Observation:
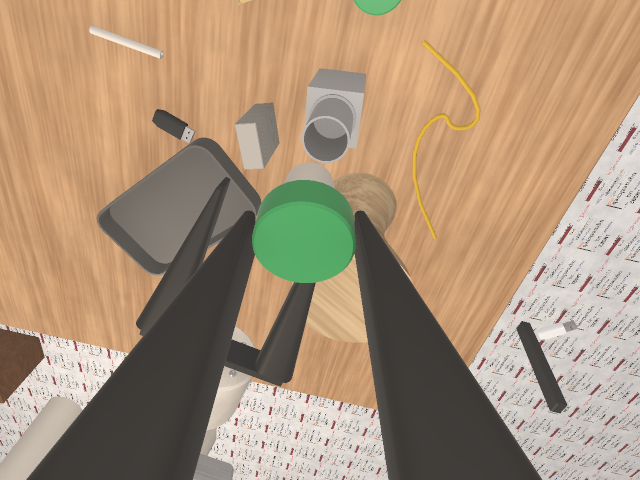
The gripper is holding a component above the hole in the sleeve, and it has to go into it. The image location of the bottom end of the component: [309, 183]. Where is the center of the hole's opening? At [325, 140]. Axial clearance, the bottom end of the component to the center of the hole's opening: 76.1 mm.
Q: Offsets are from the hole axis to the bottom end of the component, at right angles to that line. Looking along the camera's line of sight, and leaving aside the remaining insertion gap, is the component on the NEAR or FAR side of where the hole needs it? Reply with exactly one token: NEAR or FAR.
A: NEAR
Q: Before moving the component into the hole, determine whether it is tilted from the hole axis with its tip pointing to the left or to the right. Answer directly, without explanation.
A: left
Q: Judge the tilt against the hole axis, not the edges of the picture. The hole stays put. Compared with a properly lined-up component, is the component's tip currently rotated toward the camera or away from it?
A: The tip is rotated 3.5° toward the camera.
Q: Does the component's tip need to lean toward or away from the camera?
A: It needs to lean away from the camera.
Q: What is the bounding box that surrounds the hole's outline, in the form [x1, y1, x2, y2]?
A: [303, 118, 347, 161]
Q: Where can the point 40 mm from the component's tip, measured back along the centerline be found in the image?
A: [304, 236]
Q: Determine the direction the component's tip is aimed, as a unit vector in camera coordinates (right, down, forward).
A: [0.03, -0.61, 0.79]
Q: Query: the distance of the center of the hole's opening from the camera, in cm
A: 25.6 cm
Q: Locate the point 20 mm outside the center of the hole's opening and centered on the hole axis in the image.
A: [322, 151]
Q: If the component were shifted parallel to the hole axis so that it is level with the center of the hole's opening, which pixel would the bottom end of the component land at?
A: [326, 132]
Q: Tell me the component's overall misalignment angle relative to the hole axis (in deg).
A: 7.2°
